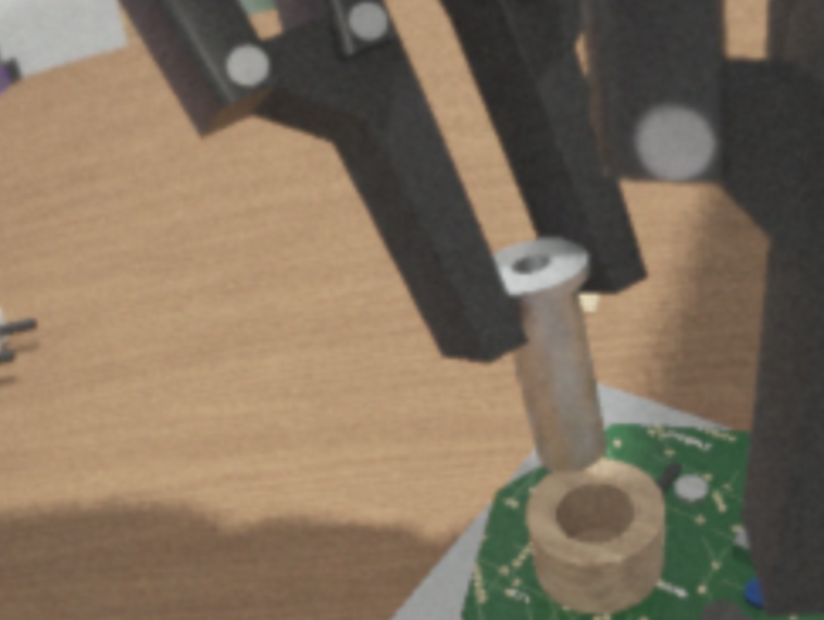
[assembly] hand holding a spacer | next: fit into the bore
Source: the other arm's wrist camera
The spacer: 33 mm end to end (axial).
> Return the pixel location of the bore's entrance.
(595, 508)
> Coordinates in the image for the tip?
(572, 448)
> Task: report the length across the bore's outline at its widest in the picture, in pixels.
80
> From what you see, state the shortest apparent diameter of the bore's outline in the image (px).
60
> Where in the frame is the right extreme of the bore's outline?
(634, 505)
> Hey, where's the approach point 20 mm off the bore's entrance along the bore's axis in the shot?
(588, 423)
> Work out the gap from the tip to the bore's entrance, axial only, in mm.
14.0
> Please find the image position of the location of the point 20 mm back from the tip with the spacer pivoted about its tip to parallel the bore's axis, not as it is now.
(561, 350)
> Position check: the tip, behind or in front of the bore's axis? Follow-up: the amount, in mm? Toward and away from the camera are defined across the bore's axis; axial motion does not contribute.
0.9 mm behind
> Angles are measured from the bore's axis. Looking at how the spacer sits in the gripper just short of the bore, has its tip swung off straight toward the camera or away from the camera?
Its tip has swung 6° toward the camera.
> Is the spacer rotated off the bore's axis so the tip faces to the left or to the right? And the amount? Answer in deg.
5 degrees right
